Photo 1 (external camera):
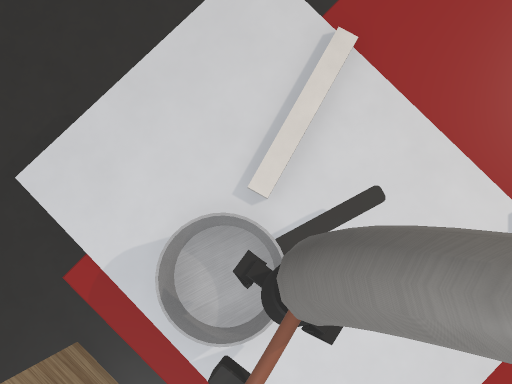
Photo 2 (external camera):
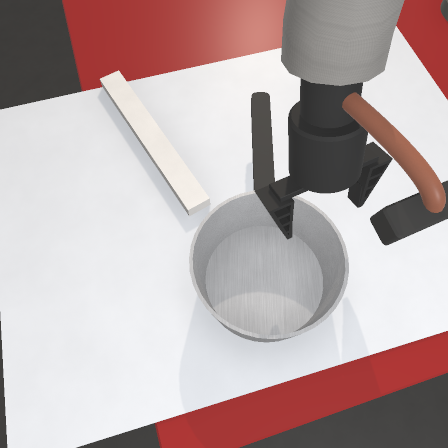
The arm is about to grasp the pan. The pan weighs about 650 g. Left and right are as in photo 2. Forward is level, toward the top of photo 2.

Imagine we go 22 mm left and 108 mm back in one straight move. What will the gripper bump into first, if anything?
The pan
